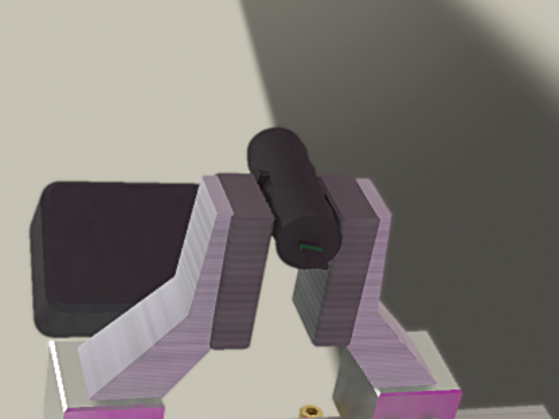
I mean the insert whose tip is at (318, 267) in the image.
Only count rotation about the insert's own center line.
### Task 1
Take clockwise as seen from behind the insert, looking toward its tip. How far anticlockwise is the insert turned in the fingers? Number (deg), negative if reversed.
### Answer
9
